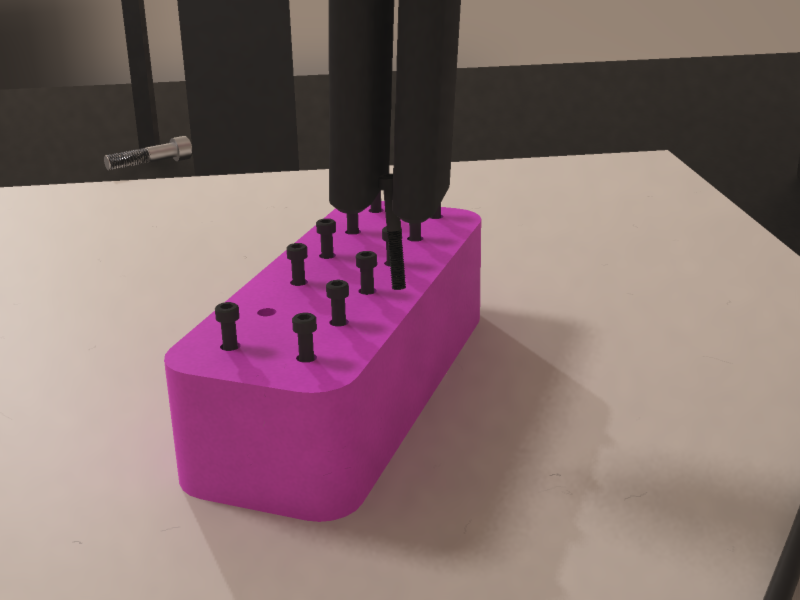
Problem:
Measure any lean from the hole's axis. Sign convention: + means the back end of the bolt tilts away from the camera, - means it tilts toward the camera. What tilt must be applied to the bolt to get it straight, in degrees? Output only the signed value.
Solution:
-8.1

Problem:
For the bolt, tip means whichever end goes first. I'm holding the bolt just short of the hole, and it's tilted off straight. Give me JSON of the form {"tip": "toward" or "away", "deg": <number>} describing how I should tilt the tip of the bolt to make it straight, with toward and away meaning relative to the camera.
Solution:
{"tip": "away", "deg": 8.1}

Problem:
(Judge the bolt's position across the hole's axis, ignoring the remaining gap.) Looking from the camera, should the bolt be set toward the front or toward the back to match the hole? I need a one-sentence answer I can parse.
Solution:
It should be set toward the back.

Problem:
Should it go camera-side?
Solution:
No.

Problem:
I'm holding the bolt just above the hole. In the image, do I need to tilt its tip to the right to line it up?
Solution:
No

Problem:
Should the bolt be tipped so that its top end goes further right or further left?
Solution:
right

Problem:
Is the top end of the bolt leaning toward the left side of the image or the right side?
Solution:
Left side

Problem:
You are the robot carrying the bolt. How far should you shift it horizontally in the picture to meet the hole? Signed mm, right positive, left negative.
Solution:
-27 mm

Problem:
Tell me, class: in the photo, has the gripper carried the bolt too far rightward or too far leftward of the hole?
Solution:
It has carried it too far rightward.

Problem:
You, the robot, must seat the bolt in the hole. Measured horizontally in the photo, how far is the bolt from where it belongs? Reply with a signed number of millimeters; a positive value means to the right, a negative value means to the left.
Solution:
+27 mm
